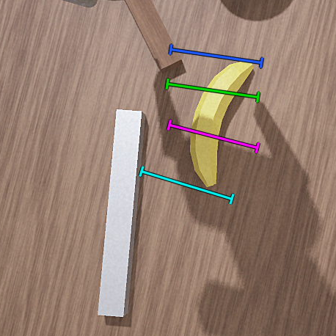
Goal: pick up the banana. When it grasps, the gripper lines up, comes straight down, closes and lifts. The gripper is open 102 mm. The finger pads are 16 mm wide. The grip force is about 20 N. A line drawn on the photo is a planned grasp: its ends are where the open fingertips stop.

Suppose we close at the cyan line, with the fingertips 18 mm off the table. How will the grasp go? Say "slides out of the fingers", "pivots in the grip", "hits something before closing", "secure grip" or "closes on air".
closes on air
